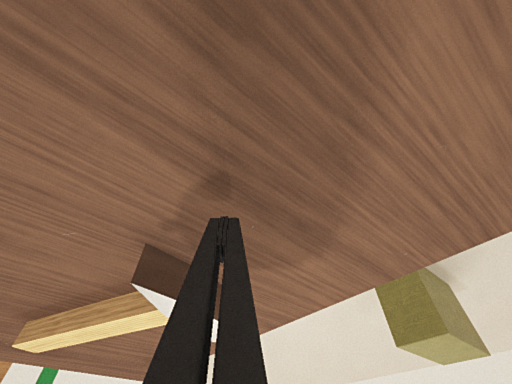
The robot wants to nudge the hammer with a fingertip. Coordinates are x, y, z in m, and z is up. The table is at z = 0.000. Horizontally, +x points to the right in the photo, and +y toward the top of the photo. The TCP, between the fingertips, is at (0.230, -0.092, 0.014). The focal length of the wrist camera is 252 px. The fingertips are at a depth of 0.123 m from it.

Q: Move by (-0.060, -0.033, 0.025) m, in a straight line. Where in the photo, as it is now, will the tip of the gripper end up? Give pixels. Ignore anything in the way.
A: (107, 307)

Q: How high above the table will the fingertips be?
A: 0.039 m

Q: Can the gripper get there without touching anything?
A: Yes
